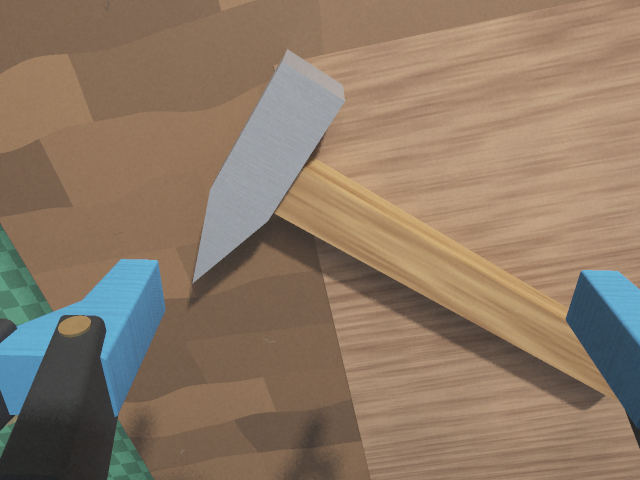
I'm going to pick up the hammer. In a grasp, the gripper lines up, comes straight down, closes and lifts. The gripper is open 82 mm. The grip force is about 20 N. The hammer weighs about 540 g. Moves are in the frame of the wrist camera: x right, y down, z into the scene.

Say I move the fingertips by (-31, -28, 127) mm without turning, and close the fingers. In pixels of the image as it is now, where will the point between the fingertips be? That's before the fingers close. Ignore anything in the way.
(272, 200)

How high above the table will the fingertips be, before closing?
12 mm

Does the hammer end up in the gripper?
No.

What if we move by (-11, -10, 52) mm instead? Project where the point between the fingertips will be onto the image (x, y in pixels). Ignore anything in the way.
(315, 240)

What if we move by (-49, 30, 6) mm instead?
(131, 432)
